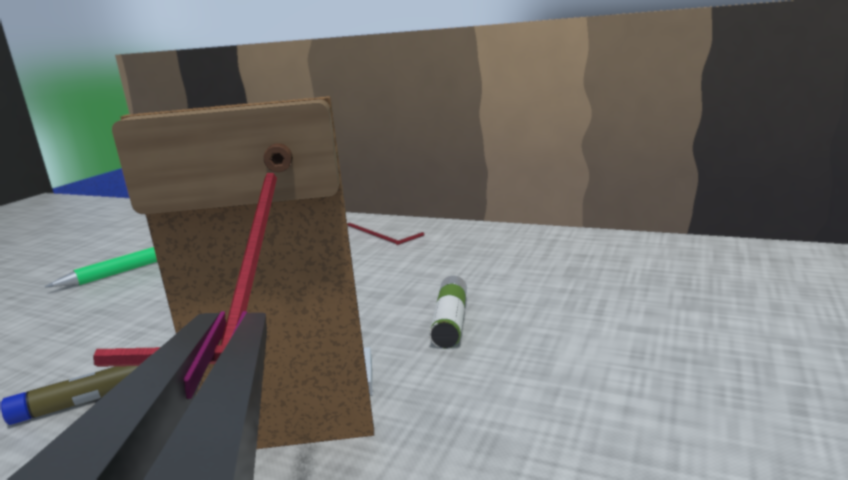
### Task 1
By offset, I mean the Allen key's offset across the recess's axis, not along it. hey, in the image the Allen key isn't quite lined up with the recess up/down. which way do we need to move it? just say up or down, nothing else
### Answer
up

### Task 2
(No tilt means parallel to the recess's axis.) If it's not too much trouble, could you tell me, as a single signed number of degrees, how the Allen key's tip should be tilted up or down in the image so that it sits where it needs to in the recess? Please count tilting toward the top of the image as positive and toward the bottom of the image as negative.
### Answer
-16°
